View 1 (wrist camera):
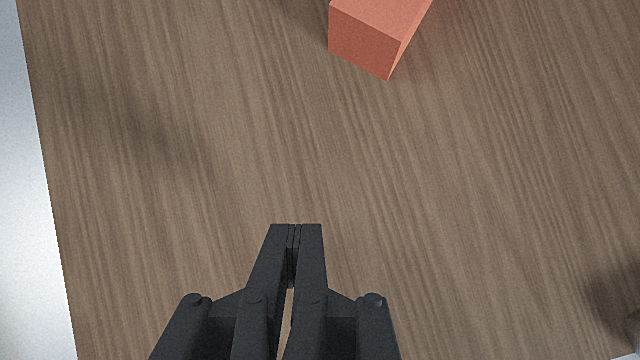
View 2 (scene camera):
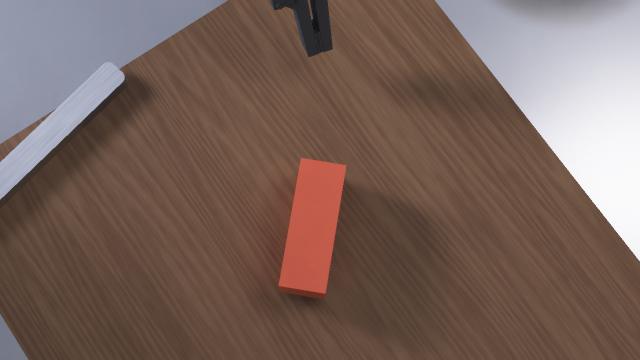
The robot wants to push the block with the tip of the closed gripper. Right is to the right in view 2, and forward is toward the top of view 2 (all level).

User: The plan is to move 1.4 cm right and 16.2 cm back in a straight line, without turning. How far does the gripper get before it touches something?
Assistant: About 7.9 cm
